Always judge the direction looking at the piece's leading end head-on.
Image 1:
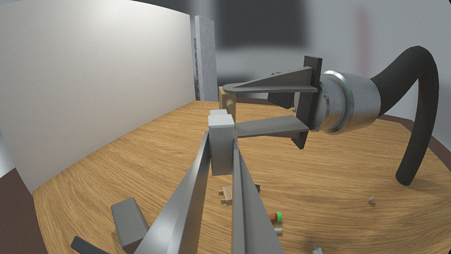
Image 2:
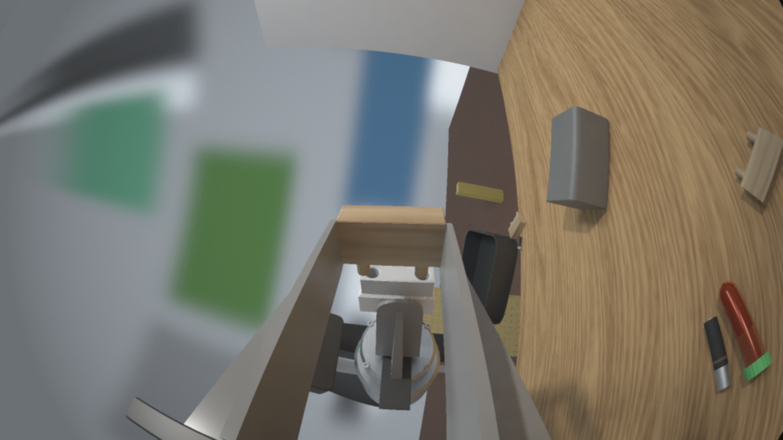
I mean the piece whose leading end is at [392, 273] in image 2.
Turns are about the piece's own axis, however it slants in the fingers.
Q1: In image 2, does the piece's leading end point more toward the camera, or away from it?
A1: away
